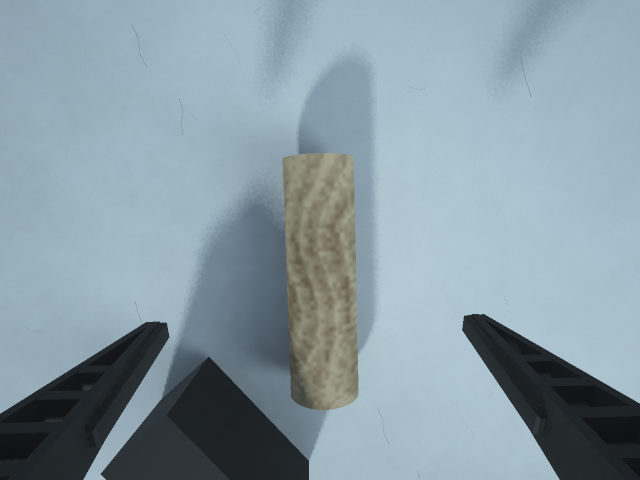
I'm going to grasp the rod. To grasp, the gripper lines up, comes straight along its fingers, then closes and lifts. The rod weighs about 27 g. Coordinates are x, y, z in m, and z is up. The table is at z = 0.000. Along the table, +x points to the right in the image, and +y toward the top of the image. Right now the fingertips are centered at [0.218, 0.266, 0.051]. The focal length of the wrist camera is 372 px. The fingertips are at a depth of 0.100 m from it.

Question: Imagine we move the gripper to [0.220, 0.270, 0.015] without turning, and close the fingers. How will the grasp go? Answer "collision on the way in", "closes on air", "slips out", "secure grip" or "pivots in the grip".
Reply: secure grip

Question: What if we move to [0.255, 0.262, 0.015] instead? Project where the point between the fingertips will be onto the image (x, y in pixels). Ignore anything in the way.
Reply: [415, 305]

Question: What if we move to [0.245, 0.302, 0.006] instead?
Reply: [386, 195]

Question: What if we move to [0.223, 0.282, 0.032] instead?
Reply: [330, 255]

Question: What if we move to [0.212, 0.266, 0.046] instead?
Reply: [292, 320]

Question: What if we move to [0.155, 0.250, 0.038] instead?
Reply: [108, 365]

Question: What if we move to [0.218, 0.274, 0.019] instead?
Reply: [315, 275]

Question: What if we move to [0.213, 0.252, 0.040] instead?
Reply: [299, 358]
